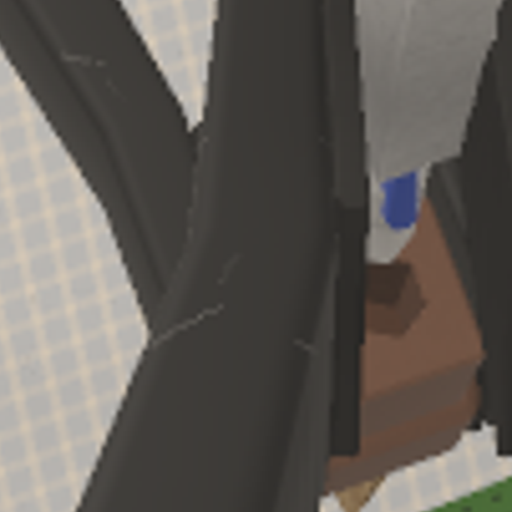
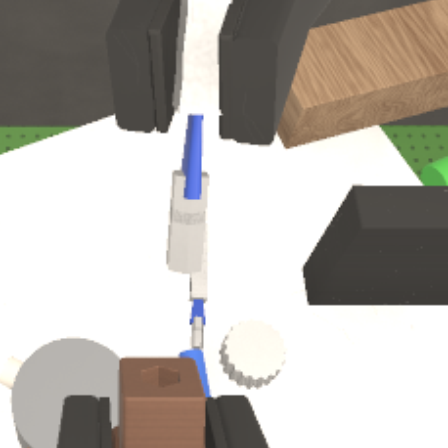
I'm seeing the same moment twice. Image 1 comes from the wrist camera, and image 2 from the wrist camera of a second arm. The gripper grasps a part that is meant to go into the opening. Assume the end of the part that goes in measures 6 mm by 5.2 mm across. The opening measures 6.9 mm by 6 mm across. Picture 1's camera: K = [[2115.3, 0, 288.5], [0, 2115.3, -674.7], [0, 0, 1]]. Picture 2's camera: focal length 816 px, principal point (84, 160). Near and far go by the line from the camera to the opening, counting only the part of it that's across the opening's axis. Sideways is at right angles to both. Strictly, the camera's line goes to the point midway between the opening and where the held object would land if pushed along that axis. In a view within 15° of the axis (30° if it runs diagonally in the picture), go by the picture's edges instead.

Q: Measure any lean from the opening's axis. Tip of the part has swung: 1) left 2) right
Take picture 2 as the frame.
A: 1
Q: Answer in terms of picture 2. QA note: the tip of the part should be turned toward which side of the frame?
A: Right
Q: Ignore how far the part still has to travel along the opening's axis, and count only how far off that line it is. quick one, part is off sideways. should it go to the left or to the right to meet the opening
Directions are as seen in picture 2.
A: to the left
